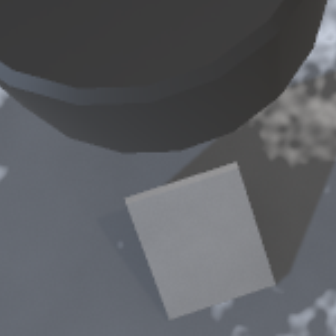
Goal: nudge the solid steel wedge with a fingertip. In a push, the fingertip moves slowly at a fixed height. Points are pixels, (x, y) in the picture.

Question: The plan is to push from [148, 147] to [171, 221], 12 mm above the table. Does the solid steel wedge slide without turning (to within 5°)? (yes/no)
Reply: no
